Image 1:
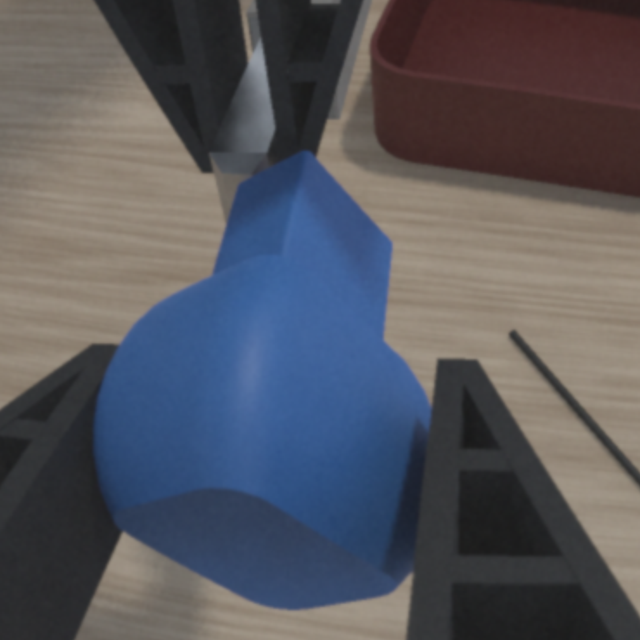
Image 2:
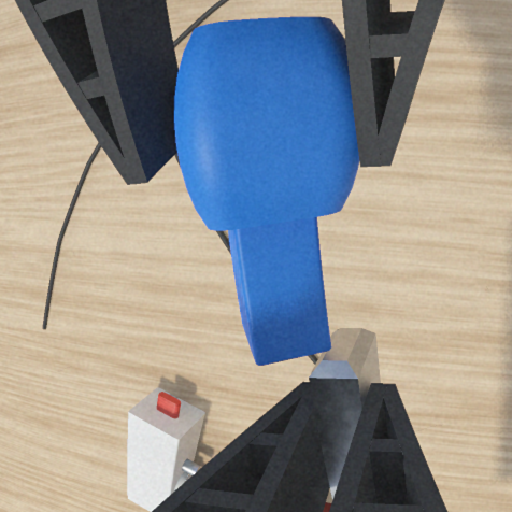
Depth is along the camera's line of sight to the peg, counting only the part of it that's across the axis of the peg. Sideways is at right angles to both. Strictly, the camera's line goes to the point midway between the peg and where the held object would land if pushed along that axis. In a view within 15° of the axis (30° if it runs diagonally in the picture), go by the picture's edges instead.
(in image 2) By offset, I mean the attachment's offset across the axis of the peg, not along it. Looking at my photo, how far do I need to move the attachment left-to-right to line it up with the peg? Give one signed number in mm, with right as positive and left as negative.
+9.8 mm
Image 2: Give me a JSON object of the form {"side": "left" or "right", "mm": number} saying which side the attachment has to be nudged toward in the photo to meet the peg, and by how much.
{"side": "right", "mm": 9.8}
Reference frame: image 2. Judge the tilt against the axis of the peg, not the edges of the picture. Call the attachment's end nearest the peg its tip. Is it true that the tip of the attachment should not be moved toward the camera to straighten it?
Yes
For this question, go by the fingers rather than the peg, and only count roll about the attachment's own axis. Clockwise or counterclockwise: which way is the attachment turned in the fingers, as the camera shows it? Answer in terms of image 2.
counterclockwise
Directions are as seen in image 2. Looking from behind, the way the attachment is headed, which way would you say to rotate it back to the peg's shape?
Clockwise.
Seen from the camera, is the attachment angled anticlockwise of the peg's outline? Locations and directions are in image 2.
Yes
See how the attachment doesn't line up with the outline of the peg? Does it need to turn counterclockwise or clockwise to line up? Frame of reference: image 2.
clockwise
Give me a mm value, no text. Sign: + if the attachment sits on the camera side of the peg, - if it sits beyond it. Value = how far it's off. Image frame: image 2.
-3.7
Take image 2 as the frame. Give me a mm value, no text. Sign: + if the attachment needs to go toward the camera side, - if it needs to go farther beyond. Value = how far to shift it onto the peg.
3.7
